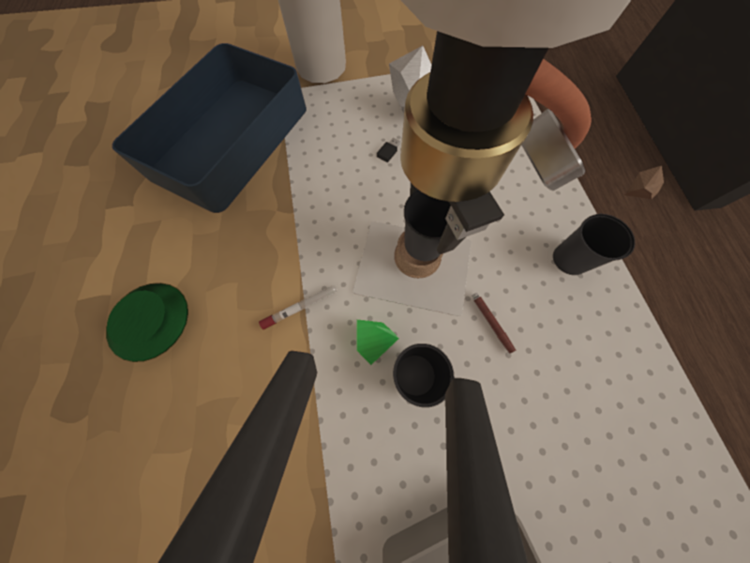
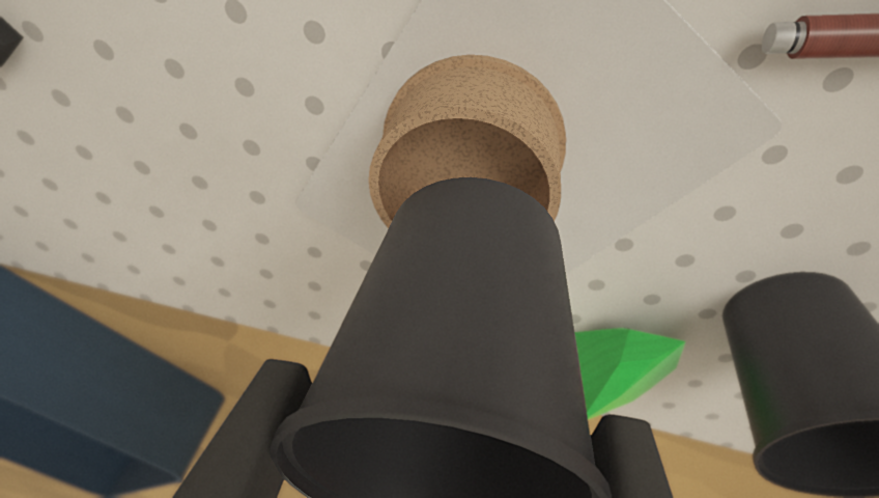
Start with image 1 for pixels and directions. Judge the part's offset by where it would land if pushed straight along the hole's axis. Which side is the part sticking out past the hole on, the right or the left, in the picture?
right
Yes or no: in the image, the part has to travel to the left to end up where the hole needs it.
Yes
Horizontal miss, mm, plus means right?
2.3 mm
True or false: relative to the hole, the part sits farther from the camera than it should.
False
